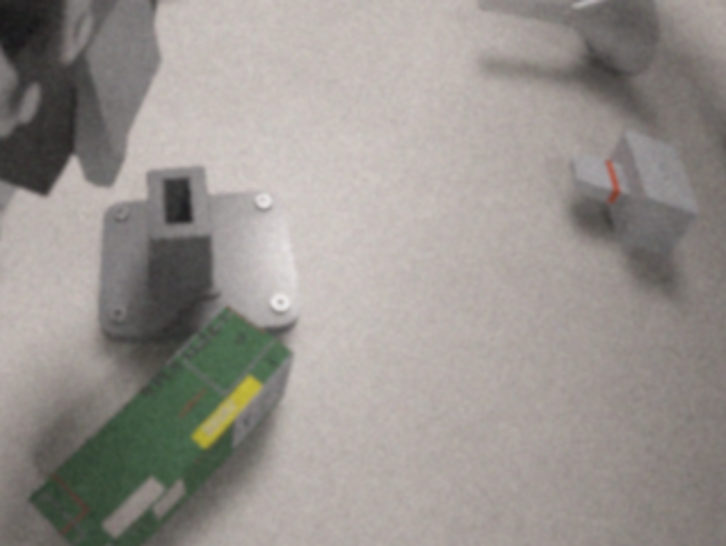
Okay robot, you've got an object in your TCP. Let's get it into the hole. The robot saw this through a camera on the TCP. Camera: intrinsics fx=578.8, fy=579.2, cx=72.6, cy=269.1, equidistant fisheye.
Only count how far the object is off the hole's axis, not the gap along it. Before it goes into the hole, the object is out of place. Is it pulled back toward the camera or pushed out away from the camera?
Pushed out
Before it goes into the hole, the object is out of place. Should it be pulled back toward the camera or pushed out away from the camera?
Pulled back
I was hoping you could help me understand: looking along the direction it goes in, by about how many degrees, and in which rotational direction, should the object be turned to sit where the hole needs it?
18° counterclockwise
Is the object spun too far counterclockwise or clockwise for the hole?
Clockwise
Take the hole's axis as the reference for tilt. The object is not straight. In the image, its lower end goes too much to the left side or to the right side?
right
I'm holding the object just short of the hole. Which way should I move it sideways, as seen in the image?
Right.
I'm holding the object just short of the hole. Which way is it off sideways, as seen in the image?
Left.
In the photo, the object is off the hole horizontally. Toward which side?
The left side
